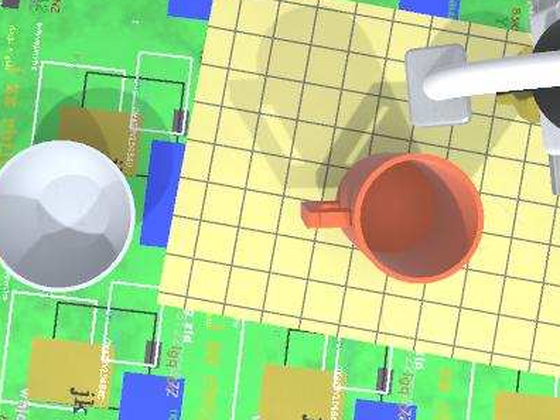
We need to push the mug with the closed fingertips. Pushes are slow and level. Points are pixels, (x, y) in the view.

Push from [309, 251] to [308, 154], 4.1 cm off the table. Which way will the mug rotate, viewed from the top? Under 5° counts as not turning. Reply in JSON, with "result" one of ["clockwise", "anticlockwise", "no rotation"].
{"result": "clockwise"}
